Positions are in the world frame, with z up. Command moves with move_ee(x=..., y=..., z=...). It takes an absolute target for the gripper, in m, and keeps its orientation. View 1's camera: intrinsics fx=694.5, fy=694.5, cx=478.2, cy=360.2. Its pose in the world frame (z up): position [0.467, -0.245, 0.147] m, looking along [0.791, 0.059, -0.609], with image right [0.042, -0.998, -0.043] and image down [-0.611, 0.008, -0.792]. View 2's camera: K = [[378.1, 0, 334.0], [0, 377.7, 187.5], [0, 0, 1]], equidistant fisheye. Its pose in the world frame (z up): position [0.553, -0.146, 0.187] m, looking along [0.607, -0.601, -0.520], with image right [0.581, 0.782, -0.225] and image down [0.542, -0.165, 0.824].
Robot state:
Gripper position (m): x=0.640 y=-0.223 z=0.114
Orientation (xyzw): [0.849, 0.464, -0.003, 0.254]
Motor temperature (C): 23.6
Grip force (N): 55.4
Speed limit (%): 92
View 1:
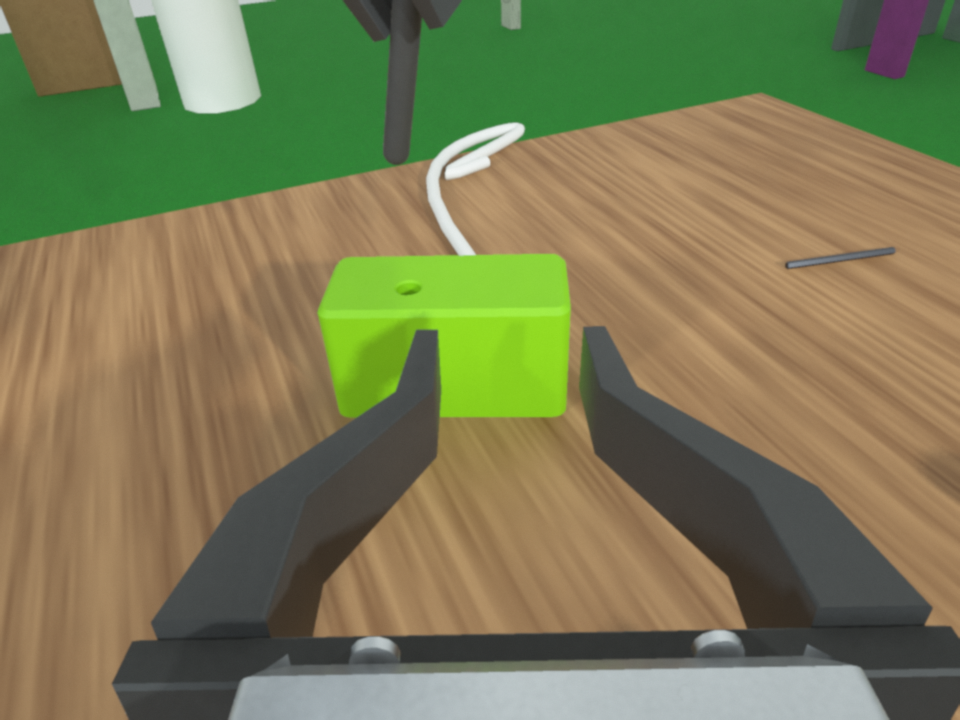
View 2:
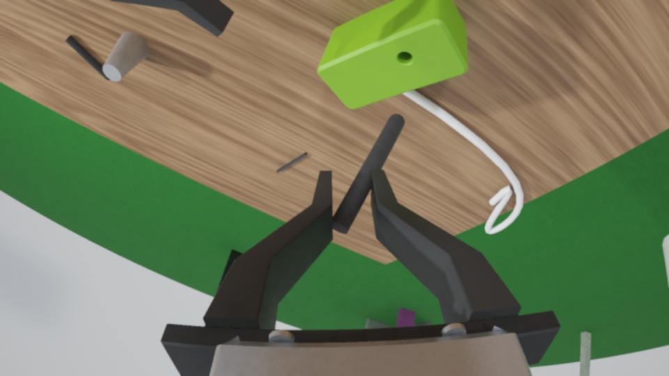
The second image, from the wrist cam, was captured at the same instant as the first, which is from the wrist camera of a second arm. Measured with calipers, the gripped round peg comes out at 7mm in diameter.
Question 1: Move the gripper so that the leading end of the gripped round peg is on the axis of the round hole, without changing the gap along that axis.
move_ee(x=0.637, y=-0.223, z=0.114)

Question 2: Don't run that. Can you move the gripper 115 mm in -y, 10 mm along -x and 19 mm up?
move_ee(x=0.630, y=-0.338, z=0.133)
